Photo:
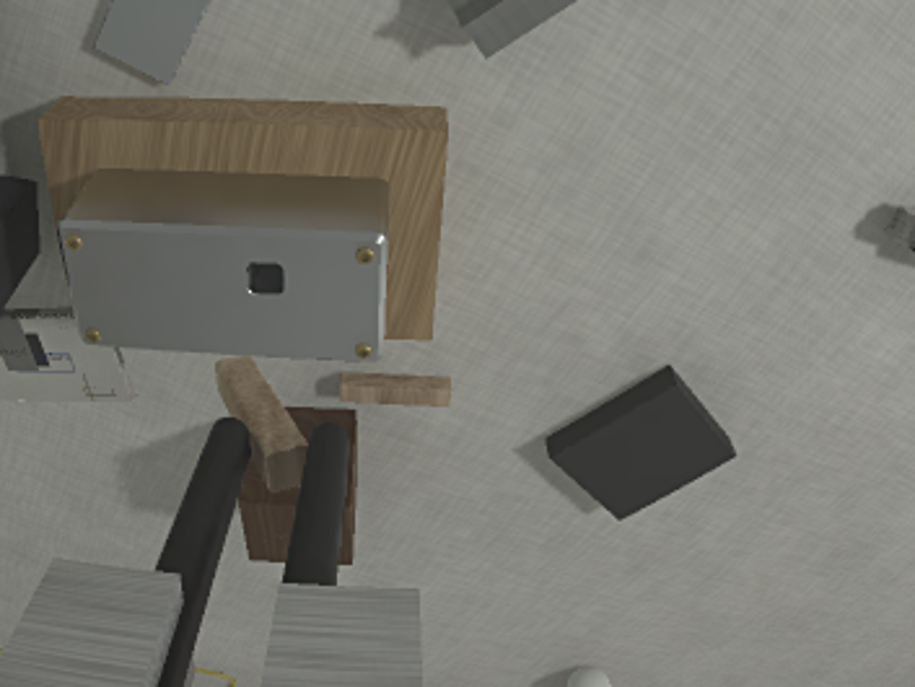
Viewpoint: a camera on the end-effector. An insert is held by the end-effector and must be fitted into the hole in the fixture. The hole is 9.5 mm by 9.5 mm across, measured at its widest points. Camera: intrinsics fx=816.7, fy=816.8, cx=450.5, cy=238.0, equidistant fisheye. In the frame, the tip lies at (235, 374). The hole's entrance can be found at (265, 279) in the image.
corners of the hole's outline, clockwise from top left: (245, 262), (283, 264), (284, 295), (248, 293)
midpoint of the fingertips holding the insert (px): (280, 444)
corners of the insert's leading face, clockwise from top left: (214, 360), (252, 353), (255, 388), (218, 395)
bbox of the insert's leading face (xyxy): [214, 353, 255, 395]
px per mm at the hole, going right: 3.9
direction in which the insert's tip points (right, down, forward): [-0.46, -0.27, 0.84]
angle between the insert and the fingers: 24.5°
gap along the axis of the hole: 42 mm
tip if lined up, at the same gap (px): (237, 389)
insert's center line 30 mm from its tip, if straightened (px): (209, 480)
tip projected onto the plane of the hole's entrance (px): (263, 265)
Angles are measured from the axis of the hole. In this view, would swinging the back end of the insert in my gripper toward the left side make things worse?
No
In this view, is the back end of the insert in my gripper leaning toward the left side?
No
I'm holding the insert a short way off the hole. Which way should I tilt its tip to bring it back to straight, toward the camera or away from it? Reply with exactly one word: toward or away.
toward
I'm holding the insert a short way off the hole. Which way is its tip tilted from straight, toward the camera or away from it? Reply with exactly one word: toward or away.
away
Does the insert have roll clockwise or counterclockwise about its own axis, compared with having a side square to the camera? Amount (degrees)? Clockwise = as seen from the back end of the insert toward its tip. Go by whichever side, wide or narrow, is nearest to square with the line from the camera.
clockwise, 20.8°
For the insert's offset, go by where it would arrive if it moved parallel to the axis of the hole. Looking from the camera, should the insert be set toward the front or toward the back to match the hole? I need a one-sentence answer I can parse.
It should be set toward the back.
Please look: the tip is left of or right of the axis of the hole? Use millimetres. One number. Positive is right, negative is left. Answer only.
-1
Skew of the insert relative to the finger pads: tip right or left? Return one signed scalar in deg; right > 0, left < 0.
-24.5
